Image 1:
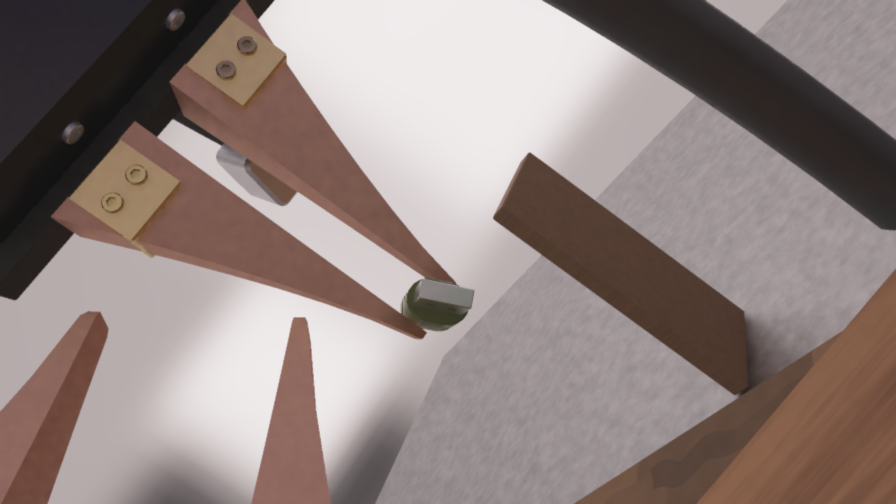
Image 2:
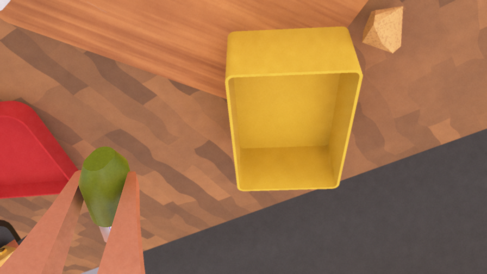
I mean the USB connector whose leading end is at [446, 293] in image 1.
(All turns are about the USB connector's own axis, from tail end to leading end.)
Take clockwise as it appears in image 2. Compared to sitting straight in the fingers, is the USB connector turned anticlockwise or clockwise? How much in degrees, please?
Clockwise, 23°

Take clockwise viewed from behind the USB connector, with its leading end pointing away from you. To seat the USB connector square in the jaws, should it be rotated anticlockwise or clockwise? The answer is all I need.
Anticlockwise

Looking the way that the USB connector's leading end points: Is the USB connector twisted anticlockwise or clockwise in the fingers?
Clockwise

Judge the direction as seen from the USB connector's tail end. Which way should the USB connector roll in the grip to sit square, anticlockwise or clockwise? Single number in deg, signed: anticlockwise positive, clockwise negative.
23
